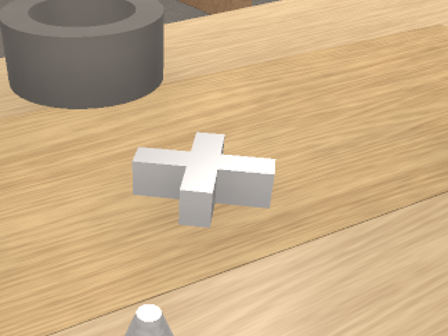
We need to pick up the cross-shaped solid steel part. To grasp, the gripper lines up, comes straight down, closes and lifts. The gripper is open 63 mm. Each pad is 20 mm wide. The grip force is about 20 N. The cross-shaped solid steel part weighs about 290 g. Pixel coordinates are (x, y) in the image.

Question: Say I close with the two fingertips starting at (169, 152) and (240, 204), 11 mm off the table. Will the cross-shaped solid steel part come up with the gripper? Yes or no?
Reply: Yes
